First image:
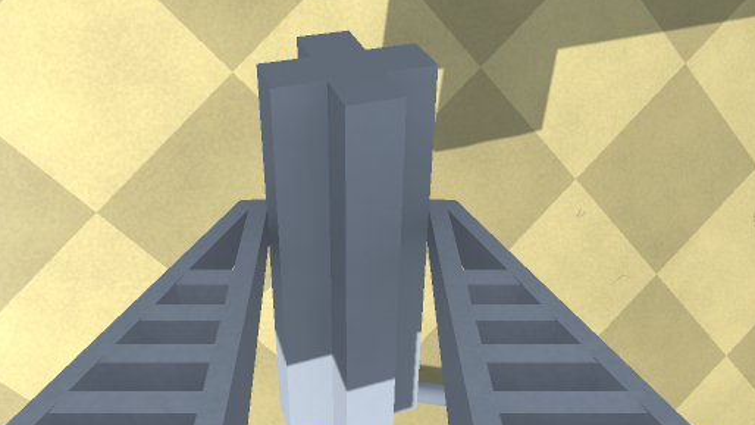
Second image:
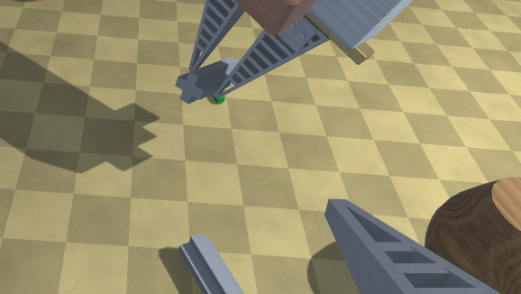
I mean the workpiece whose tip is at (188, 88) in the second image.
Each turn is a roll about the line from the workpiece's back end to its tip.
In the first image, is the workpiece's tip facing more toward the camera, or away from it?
Toward

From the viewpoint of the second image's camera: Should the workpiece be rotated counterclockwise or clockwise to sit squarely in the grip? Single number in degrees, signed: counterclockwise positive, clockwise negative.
-18

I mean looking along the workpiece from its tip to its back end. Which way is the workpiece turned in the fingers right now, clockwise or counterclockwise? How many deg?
Counterclockwise, 18°
